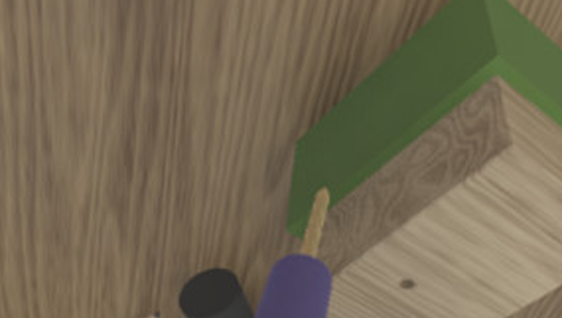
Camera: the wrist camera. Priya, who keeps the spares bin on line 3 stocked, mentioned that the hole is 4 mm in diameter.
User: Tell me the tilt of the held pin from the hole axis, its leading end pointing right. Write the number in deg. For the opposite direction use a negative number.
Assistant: 3.2
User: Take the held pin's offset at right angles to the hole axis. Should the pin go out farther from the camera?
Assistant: Yes
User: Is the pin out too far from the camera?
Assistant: No
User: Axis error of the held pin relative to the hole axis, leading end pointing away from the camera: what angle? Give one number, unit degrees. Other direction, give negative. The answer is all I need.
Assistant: 19.0
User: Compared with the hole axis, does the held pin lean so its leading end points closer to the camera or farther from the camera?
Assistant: Farther
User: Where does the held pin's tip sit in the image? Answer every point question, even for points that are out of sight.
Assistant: (325, 187)
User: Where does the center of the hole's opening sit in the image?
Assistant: (407, 285)
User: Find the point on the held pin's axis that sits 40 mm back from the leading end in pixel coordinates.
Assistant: (297, 294)
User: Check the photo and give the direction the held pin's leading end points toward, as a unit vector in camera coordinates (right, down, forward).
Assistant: [0.06, -0.37, 0.93]
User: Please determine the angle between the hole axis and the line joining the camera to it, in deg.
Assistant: 51.9 deg
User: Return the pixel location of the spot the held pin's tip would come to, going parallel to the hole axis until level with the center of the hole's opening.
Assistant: (325, 180)
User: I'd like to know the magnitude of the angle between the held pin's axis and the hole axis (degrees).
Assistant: 19.2 deg
